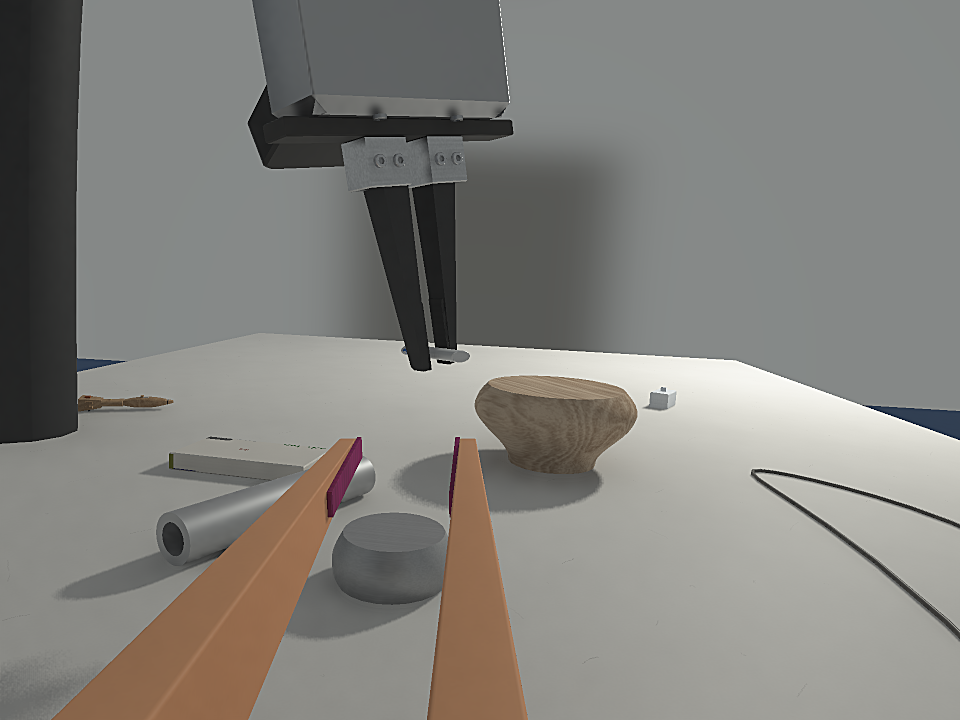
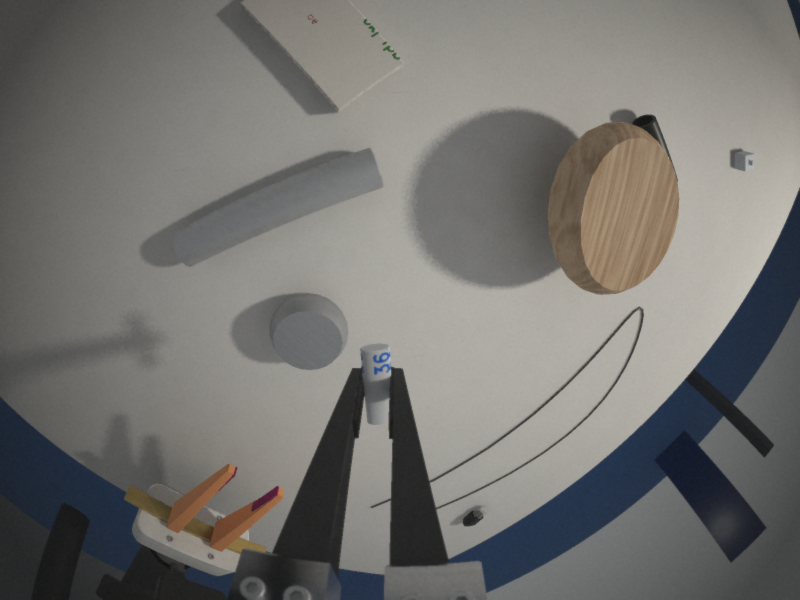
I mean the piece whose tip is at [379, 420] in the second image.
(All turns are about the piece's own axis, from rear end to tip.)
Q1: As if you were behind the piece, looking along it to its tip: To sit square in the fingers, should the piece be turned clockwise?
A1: Yes
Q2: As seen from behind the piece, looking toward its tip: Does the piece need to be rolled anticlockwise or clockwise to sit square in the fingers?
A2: Clockwise
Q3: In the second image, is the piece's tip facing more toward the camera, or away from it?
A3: Away
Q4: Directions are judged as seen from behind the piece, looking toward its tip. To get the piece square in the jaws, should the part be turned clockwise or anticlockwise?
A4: Clockwise
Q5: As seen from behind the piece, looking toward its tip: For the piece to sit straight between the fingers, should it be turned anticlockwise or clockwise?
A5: Clockwise
